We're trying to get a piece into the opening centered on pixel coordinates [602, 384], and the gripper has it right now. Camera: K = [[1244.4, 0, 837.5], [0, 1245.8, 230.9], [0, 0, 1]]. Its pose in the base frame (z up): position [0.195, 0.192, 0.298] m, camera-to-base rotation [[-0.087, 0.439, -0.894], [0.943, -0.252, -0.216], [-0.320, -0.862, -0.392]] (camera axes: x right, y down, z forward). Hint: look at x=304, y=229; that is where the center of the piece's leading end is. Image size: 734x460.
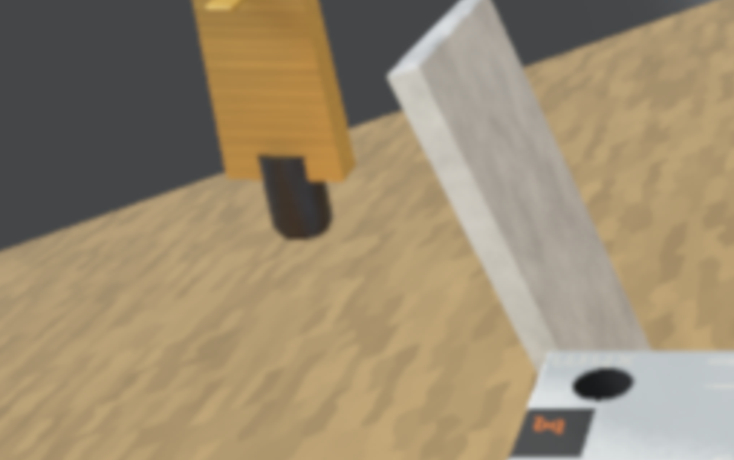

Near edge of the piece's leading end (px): x=304, y=240
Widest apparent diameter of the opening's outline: 63 px
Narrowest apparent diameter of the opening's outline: 33 px
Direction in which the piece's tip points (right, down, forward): [-0.02, 0.87, 0.49]
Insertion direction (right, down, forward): [0.00, 0.90, 0.44]
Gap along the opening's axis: 16.7 mm
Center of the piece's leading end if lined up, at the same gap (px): x=590, y=254
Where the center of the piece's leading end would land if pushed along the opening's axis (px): x=330, y=355
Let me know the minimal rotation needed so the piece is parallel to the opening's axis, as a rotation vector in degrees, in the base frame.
[1, -3, 1]
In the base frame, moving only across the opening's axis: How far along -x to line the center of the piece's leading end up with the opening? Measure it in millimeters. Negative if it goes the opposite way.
-3.1
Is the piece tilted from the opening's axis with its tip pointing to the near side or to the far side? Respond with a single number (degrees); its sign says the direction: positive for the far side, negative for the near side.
3
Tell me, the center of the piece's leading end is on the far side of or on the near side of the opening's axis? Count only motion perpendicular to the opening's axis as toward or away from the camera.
Far side
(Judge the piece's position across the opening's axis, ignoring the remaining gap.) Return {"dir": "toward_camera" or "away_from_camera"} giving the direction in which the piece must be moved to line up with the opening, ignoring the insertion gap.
{"dir": "toward_camera"}
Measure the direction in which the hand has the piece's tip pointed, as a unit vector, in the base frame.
[-0.05, -0.35, -0.94]
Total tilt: 3 deg
